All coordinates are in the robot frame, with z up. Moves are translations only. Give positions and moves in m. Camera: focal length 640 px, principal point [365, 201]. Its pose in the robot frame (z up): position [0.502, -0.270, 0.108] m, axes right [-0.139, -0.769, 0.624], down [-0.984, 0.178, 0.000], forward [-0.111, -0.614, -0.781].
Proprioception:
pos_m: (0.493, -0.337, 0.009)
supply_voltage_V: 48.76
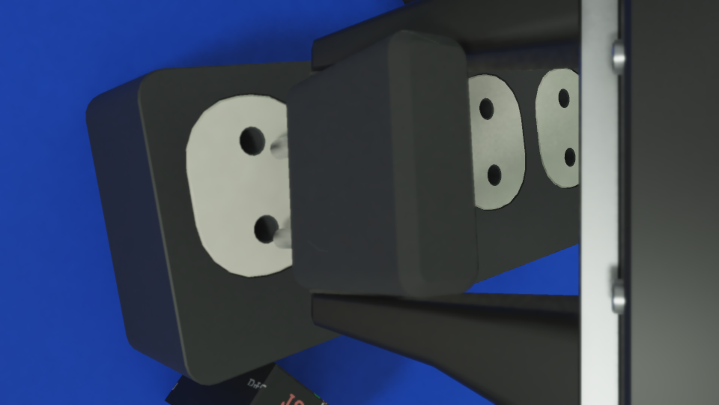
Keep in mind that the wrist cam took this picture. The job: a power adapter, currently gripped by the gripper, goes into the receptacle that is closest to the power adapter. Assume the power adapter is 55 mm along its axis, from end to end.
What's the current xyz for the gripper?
(0.493, -0.337, 0.009)
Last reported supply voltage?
48.76 V
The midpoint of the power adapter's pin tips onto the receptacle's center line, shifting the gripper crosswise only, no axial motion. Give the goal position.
(0.495, -0.334, 0.009)
